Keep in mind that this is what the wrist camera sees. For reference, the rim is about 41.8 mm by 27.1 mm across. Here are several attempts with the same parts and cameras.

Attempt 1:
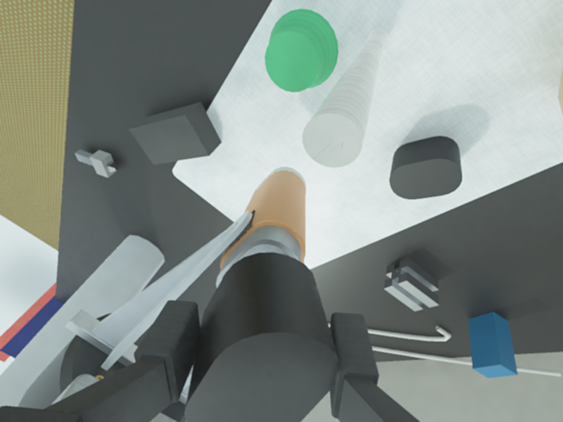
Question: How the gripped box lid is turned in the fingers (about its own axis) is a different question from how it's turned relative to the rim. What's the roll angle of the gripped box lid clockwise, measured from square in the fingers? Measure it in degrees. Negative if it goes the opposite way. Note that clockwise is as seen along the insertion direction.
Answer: 27

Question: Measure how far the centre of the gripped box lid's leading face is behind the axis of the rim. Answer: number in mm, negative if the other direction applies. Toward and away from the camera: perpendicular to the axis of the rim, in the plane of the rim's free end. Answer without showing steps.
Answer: -7

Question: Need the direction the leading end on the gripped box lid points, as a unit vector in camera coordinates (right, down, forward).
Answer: [-0.09, -0.46, 0.88]

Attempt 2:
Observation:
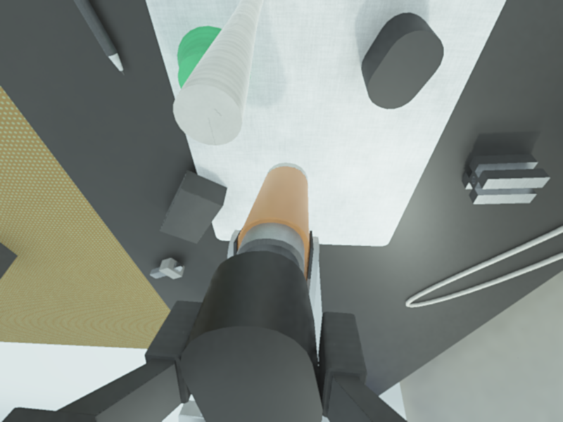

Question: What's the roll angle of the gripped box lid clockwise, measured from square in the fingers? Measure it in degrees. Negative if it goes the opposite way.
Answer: -13

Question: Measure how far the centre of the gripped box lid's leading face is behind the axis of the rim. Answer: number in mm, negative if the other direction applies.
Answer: 0

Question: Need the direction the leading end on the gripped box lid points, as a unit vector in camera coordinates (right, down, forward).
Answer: [0.03, -0.42, 0.91]
